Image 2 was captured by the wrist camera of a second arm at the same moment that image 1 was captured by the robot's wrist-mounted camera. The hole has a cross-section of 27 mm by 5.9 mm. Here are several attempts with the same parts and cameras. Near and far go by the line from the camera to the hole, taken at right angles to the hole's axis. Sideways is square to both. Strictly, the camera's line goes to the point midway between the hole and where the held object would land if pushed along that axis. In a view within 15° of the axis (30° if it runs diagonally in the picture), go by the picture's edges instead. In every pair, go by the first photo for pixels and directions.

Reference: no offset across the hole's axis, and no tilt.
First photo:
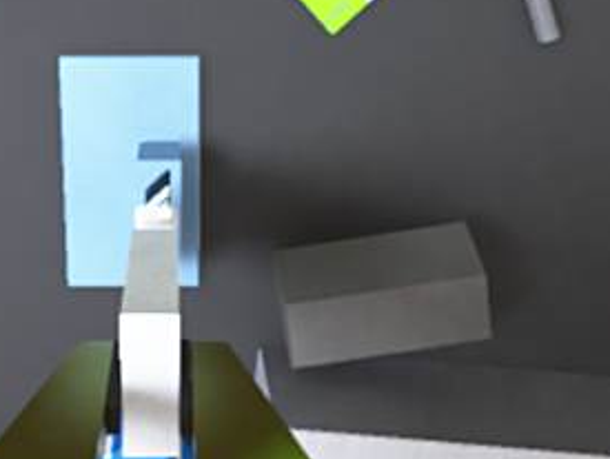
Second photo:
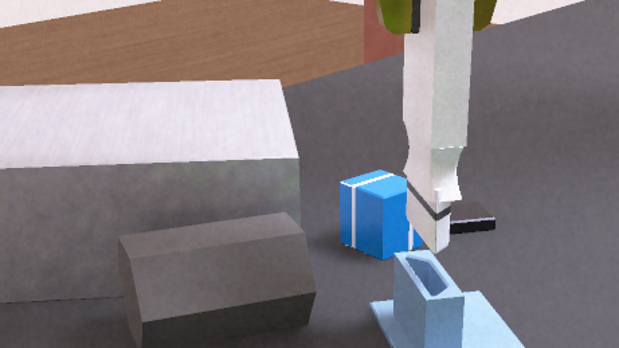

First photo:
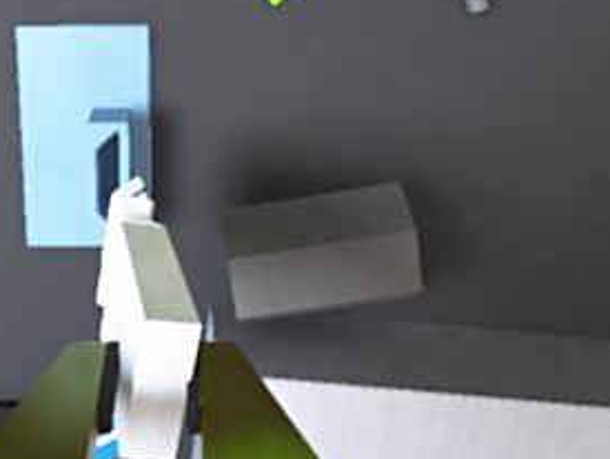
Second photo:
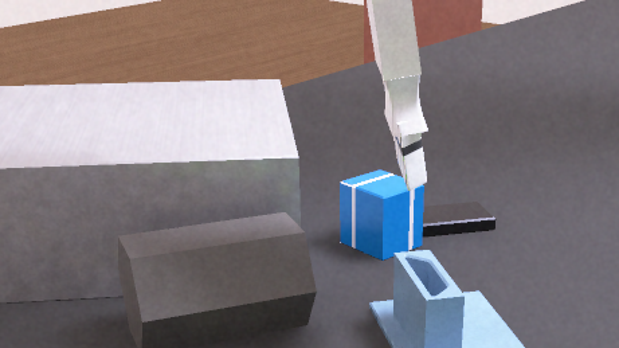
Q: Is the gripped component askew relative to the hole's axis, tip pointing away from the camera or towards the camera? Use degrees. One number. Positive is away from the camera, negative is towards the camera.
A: -2
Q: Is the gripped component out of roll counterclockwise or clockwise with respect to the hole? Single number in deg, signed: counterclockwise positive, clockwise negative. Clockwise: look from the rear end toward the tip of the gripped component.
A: -10
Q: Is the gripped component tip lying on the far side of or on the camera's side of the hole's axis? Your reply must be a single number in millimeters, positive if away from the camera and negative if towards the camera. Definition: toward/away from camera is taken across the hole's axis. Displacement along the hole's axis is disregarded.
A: +1
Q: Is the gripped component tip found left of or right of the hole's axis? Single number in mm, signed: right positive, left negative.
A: +5
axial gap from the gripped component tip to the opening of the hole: 28 mm

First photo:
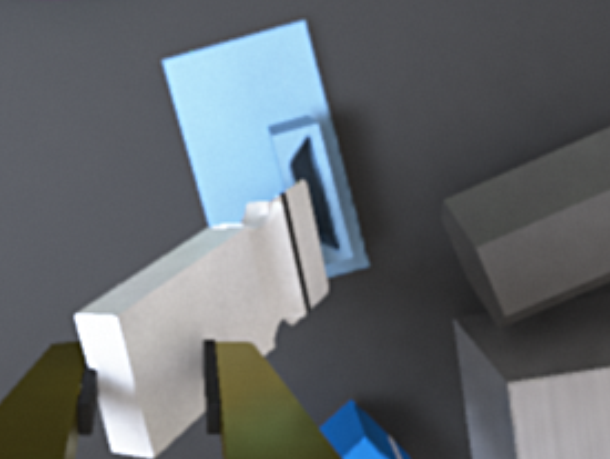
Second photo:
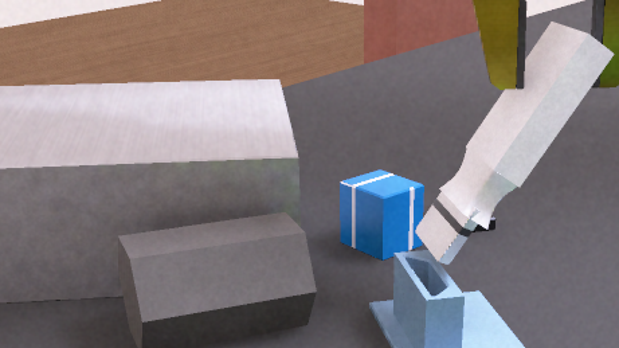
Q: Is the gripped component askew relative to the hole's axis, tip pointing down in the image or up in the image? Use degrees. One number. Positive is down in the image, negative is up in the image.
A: -10
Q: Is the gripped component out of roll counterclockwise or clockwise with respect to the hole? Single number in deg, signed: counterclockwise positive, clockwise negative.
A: -4
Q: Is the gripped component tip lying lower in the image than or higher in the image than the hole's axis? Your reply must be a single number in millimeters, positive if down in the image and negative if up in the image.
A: +8
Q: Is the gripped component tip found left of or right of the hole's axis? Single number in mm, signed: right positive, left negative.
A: -2
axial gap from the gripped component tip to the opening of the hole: 3 mm

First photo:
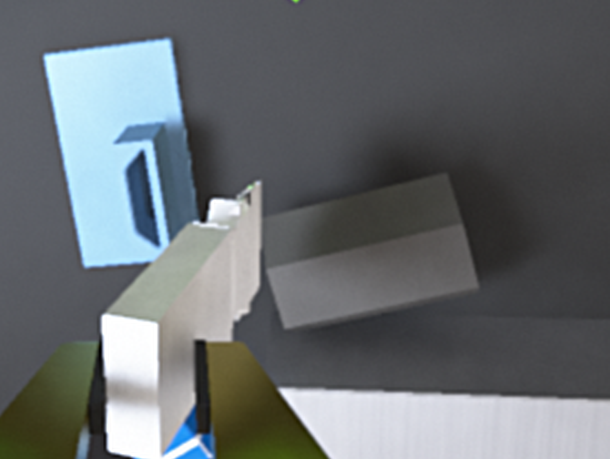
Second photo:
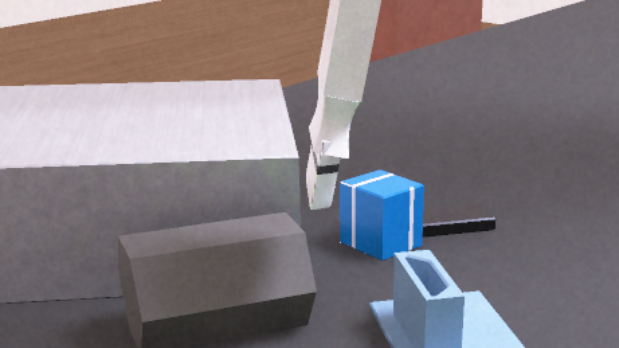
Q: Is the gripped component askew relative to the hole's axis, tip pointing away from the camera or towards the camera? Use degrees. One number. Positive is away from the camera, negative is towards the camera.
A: -6
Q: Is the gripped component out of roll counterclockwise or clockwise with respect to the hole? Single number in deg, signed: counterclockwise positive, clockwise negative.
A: -8
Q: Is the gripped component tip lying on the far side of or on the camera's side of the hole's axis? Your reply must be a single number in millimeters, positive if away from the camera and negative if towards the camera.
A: -13
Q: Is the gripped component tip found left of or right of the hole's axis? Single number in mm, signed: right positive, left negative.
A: +27
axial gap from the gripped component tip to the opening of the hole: 24 mm
